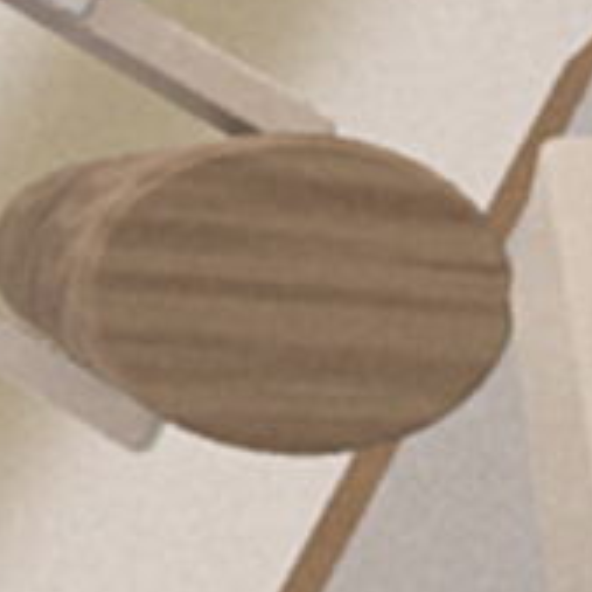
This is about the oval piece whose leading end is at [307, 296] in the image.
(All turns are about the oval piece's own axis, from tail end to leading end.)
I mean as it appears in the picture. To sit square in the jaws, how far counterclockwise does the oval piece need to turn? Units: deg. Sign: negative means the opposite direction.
-28
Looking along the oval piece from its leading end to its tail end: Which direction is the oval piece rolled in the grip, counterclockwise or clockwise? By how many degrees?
Counterclockwise, 28 degrees
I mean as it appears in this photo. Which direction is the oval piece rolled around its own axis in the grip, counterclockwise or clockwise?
Counterclockwise
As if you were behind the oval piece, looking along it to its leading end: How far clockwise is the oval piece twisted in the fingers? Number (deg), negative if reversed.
+28
